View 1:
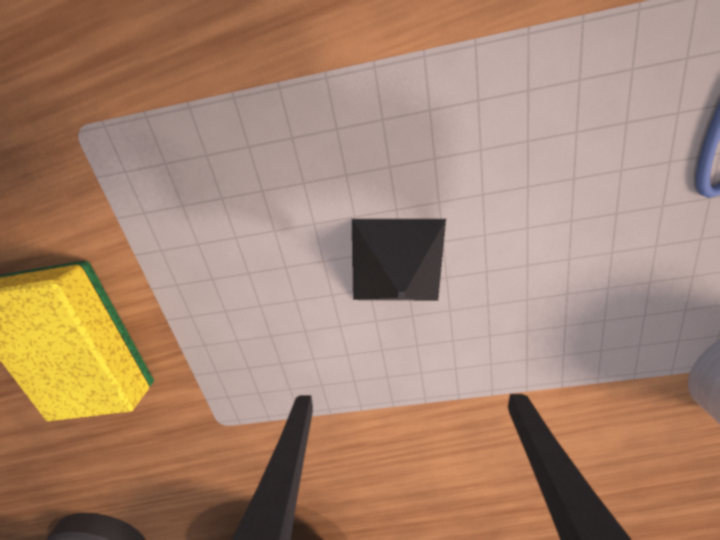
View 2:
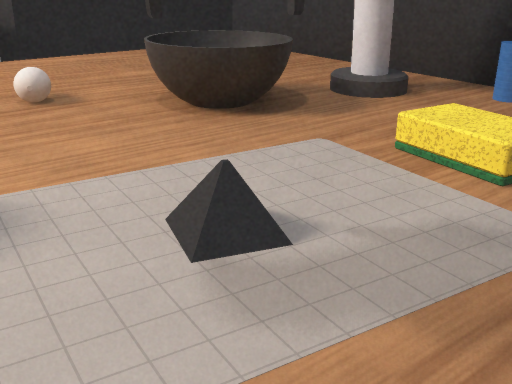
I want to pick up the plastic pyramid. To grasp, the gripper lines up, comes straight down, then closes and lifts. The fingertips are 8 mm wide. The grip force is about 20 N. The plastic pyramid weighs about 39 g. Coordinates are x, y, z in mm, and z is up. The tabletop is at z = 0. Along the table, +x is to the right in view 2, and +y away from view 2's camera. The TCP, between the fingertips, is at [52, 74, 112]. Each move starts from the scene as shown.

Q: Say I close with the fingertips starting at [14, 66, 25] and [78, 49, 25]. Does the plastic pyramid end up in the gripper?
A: No

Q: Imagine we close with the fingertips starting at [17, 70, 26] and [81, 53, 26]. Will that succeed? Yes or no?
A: No

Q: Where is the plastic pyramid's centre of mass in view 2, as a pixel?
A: [226, 213]

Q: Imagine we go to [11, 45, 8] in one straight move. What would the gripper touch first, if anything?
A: The plastic pyramid
